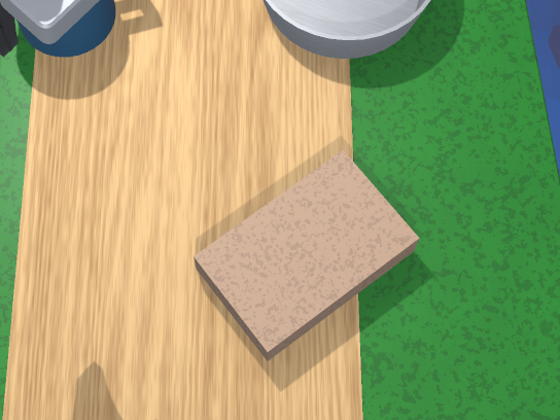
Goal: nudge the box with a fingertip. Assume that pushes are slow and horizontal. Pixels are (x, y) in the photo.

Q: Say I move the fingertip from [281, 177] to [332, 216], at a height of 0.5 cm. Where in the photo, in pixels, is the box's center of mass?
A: [305, 253]

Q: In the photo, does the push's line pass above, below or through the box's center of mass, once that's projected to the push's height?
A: Above it

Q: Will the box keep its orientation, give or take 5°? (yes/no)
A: no
